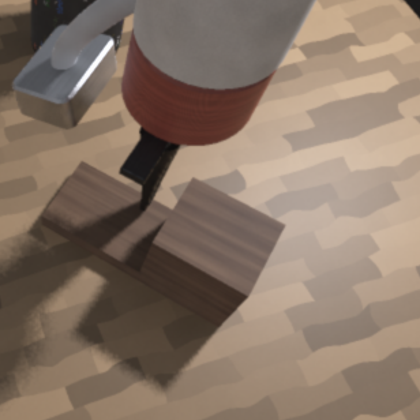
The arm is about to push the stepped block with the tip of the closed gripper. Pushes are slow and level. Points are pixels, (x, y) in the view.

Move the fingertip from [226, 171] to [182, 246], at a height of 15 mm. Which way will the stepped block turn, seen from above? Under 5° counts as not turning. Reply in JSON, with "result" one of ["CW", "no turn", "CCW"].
{"result": "no turn"}
